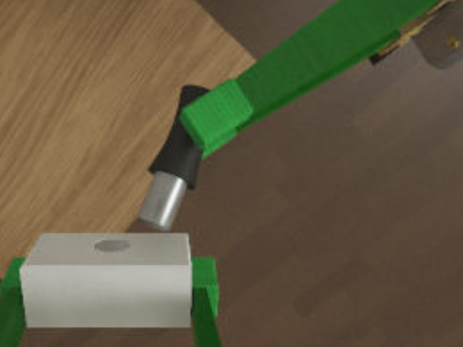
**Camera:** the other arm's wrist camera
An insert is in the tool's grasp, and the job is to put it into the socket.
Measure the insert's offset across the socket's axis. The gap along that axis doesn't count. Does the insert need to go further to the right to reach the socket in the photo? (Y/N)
N
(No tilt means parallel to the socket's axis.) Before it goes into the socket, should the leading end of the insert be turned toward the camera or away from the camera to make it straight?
away
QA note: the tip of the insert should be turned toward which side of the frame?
Right
